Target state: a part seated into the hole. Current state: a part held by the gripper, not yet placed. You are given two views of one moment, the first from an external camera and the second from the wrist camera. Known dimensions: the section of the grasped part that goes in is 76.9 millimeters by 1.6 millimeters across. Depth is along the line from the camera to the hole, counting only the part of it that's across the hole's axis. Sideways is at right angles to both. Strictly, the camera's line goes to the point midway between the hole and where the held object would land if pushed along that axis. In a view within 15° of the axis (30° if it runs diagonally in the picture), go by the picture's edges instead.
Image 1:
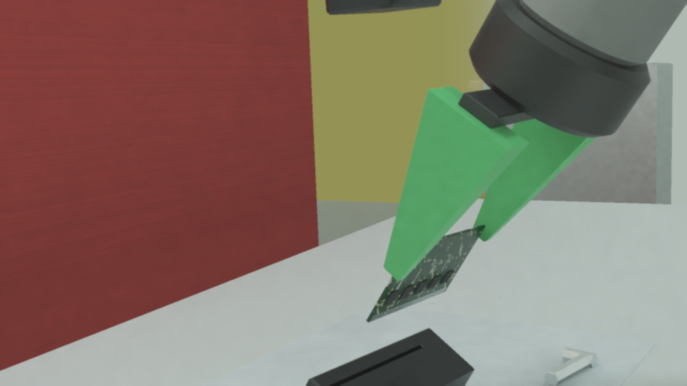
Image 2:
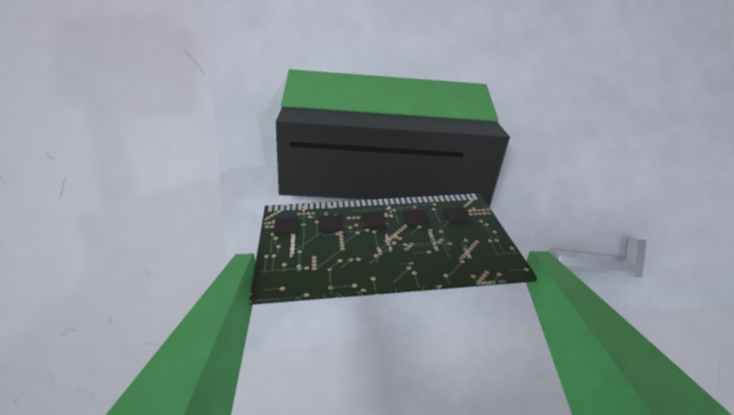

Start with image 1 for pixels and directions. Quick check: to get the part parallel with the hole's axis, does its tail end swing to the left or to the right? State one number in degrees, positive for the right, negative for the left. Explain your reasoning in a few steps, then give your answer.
Leading end at x=408, y=305
30 mm back along its center line: x=436, y=258
If it were straight, that would be at x=432, y=259
The difference has a component of 2.9 px to the right
At about 2.05 px/mm, that's 2.9 / 2.05 = 1.4 mm
Its tail end leans asin(1.4 / 30) = 3° that way, so its leading end points to the left
Answer: -3
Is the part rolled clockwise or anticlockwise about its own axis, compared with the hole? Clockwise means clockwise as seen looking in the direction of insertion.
anticlockwise
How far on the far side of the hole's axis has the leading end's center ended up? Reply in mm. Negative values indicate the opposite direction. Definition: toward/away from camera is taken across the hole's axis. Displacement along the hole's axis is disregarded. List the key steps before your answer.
Image 1: leading end at x=408, y=305, hole at x=379, y=364
Image 2: leading end at x=375, y=200, hole at x=377, y=150
Let g be the gap along the axis, d the offset away from image 1's camera, and s the offset to the right in image 1
s ≈ -1.2 mm
In image 1 it looks 33.1 mm out along the axis: 0.8 g + 0.6 d = 33.1
In image 2 it looks -3.1 mm across the axis (right is positive): 0.98 d + 0.22 s = -3.1
Solving: g = 43.5 mm, d = -2.9 mm
Answer: -2.9
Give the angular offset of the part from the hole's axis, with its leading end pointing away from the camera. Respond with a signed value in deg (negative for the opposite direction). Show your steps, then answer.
Leading end at x=408, y=305
30 mm back along its center line: x=436, y=258
If it were straight, that would be at x=432, y=259
The difference has a component of 2.3 px further from the camera
At about 0.97 px/mm, that's 2.3 / 0.97 = 2.4 mm
Its tail end leans asin(2.4 / 30) = 5° that way, so its leading end points nearer to the camera
Answer: -5
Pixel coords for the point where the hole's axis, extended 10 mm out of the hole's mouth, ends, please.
x=386, y=351
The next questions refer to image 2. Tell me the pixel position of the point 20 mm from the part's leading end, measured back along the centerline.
x=384, y=234
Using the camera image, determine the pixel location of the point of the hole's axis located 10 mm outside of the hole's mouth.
x=379, y=160
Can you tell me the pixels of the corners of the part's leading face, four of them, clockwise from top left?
x=269, y=204, x=475, y=193, x=474, y=197, x=270, y=208
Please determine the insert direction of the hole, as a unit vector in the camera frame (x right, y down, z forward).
[-0.03, -0.53, 0.84]
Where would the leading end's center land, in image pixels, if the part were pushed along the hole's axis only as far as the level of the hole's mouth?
x=370, y=150
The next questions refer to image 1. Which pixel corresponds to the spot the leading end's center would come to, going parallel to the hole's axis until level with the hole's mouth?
x=375, y=366
